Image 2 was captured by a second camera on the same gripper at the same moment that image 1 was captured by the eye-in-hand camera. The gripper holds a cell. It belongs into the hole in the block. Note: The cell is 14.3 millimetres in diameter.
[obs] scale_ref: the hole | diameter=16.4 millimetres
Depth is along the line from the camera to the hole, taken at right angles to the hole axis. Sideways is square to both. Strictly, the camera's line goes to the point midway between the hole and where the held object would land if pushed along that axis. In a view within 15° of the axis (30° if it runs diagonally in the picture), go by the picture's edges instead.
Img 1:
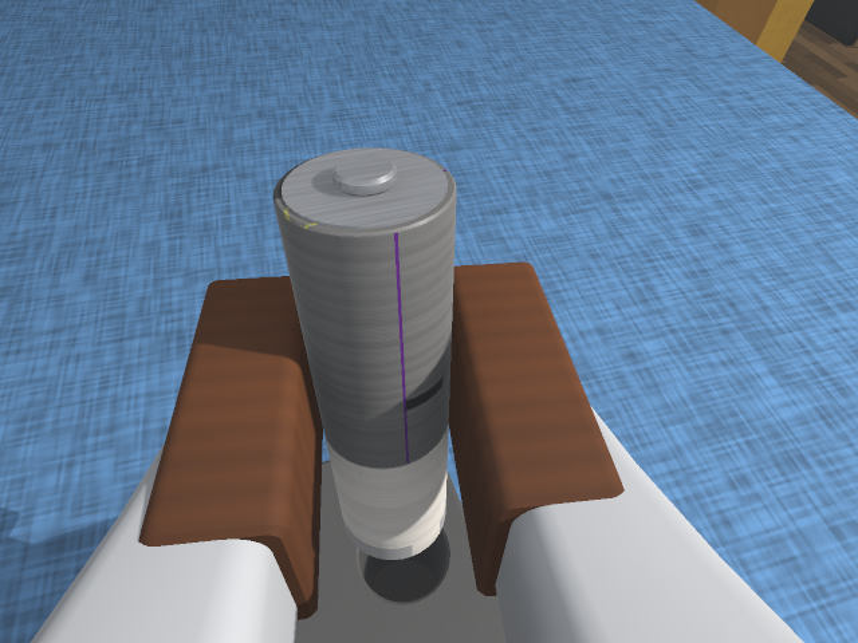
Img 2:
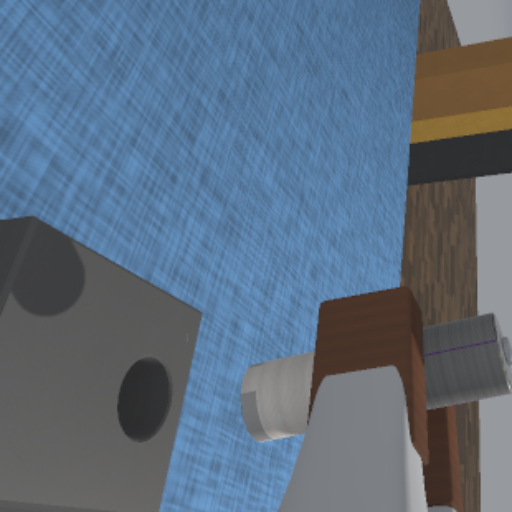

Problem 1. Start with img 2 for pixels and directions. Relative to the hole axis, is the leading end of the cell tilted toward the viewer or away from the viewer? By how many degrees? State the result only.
toward, 4 degrees
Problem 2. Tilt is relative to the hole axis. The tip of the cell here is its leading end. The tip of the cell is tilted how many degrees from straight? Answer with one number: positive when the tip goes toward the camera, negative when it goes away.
+4°
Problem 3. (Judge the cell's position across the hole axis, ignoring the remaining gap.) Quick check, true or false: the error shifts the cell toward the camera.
True
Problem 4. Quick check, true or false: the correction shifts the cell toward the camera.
False
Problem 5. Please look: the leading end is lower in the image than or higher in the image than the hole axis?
lower
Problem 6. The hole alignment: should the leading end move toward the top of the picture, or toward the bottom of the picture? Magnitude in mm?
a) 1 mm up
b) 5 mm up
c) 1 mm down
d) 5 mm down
a
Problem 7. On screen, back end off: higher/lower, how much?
Higher, 9°
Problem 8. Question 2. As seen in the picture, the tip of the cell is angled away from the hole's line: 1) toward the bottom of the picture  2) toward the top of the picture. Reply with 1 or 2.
1
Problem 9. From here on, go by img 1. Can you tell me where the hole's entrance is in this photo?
x=403, y=552
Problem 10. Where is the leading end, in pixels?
x=394, y=511
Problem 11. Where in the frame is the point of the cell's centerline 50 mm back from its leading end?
x=365, y=182
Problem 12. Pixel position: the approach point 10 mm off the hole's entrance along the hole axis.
x=402, y=535
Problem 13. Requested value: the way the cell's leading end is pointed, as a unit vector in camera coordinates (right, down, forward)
[0.00, 0.74, 0.67]
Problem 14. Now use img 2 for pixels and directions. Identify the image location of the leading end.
x=256, y=402
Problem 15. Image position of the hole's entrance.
x=146, y=397
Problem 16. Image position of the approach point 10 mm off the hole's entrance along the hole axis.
x=186, y=396
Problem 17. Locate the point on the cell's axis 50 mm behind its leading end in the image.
x=504, y=351
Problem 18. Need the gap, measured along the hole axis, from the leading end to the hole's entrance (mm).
28 mm
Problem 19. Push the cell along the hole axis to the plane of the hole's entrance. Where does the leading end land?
x=139, y=404
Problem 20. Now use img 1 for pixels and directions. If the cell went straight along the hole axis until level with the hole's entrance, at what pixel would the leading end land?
x=398, y=565
